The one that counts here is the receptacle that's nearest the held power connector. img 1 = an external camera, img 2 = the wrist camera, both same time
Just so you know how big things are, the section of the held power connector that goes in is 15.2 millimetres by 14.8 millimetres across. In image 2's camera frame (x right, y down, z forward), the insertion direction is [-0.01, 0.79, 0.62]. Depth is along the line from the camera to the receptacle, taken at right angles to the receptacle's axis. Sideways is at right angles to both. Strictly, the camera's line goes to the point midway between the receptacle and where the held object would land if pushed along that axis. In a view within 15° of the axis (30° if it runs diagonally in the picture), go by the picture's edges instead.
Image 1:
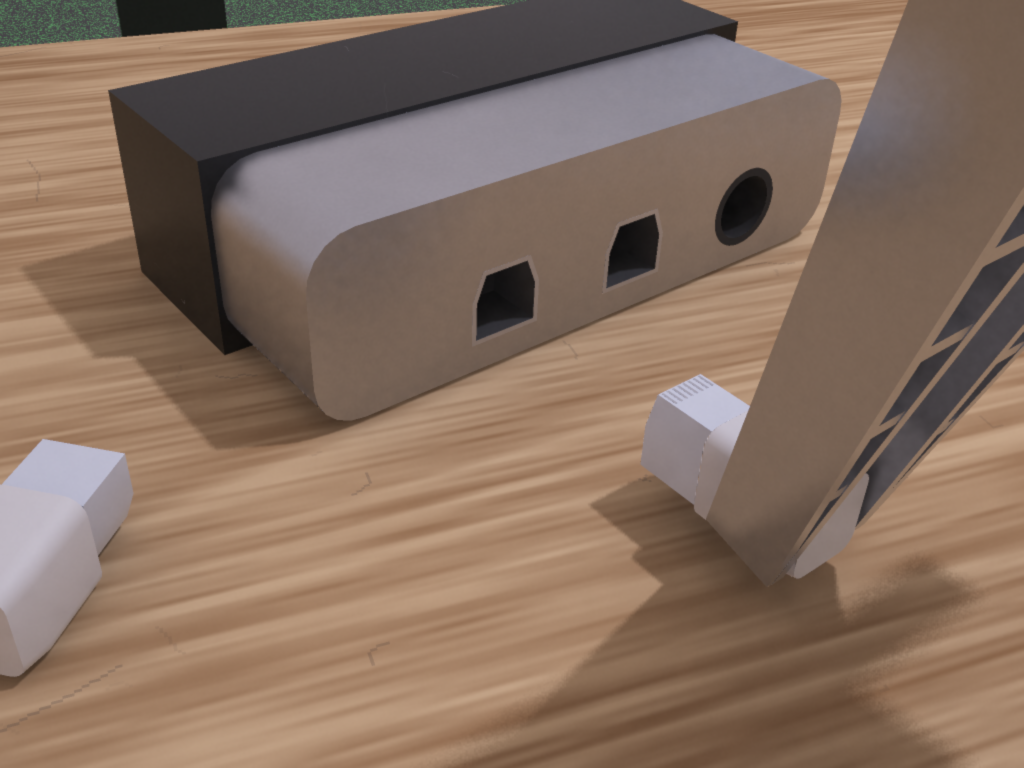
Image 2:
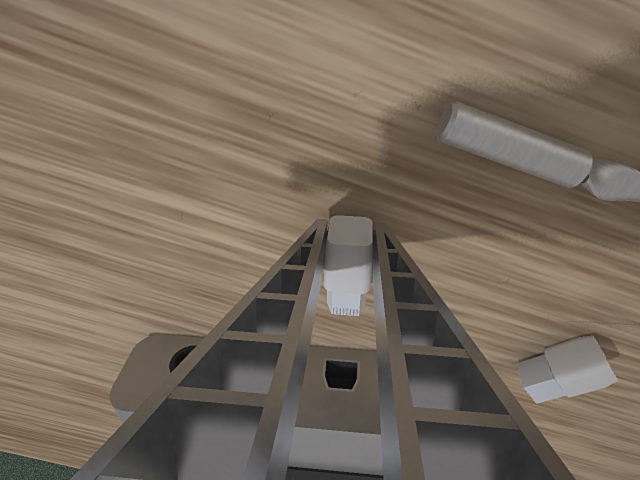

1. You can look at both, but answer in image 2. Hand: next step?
It's lined up and straight, so guide it straight in.
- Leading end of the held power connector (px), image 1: (673, 416)
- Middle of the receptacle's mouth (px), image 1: (506, 299)
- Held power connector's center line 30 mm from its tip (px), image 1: (803, 506)
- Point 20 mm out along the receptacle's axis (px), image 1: (568, 342)
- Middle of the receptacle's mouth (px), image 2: (341, 374)
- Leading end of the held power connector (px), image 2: (345, 301)
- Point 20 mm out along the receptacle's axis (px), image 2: (342, 348)
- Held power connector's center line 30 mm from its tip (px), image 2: (349, 243)
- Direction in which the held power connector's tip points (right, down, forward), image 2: [-0.01, 0.79, 0.62]
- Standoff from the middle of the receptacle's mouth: 49 mm
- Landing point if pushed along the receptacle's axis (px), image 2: (341, 374)
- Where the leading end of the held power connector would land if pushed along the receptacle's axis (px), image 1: (506, 299)
